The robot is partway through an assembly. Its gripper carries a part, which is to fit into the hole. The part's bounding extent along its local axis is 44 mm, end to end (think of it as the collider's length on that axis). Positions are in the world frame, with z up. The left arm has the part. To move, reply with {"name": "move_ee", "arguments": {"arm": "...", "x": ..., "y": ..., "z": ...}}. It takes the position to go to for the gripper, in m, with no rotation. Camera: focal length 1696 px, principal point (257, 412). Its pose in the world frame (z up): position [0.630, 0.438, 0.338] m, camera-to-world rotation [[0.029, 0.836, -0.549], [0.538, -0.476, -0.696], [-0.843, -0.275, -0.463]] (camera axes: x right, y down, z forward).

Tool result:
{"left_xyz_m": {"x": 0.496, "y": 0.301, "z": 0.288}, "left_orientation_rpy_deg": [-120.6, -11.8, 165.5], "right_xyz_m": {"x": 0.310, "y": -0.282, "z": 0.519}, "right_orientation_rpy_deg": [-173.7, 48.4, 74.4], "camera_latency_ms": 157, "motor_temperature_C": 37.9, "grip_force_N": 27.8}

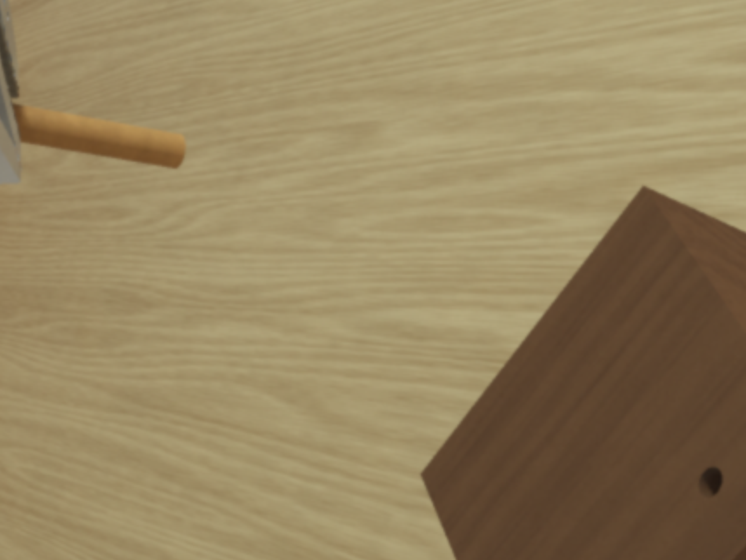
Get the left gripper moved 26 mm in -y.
{"name": "move_ee", "arguments": {"arm": "left", "x": 0.496, "y": 0.275, "z": 0.288}}
